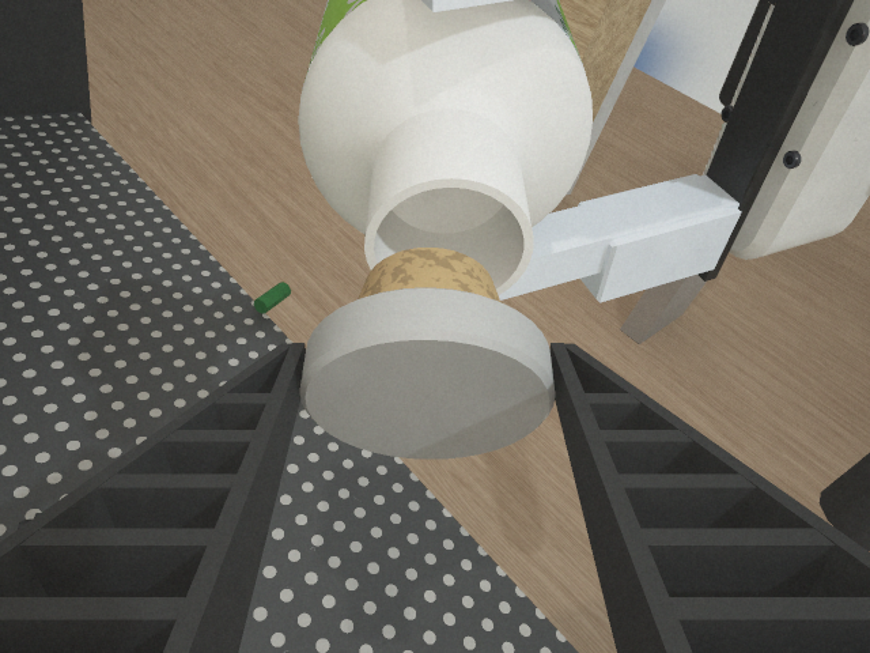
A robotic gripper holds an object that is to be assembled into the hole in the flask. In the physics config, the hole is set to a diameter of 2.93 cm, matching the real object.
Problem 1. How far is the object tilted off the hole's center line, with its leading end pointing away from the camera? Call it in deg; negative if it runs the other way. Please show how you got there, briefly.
If it were straight, the object would be seen about 45° from end-on
It's seen about 50° from end-on
Its rear end leans 50 - 45 = 5° away from the camera, so its leading end points toward the camera
Answer: -5
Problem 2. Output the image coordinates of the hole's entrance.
(448, 250)
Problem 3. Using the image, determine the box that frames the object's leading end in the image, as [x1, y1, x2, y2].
[364, 247, 493, 330]
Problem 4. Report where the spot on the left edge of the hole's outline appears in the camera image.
(374, 252)
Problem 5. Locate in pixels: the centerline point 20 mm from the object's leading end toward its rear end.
(427, 386)
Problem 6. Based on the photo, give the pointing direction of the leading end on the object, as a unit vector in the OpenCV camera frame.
[0.02, -0.81, 0.58]
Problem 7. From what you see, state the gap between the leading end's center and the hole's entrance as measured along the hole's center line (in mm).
11.6 mm
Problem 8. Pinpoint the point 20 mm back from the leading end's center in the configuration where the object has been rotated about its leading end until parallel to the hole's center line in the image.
(429, 380)
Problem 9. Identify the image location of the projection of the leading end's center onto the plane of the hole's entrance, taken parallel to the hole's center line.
(429, 251)
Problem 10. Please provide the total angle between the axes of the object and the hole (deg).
6°
